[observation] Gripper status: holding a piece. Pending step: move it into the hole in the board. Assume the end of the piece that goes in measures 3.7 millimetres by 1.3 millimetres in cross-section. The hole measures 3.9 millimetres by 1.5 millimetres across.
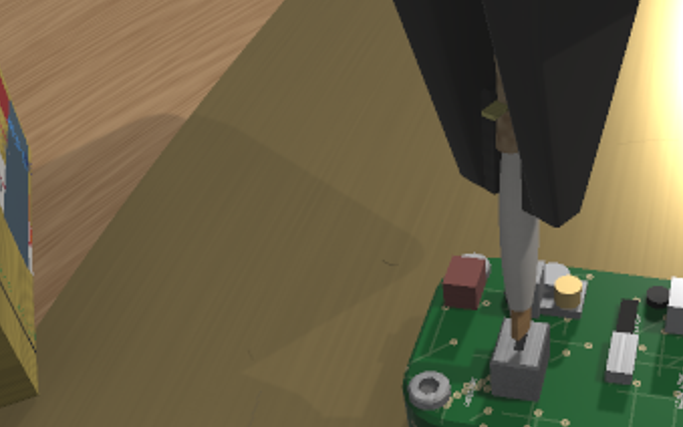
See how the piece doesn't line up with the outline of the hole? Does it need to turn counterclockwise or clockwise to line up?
counterclockwise
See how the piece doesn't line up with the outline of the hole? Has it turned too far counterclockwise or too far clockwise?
clockwise
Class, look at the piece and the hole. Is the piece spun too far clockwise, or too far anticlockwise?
clockwise
